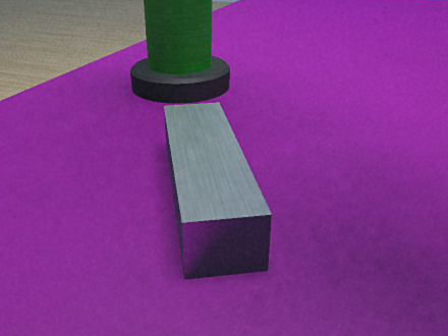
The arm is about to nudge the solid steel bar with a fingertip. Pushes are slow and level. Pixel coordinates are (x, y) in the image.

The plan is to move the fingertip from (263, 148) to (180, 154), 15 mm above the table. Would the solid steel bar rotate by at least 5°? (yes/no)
yes
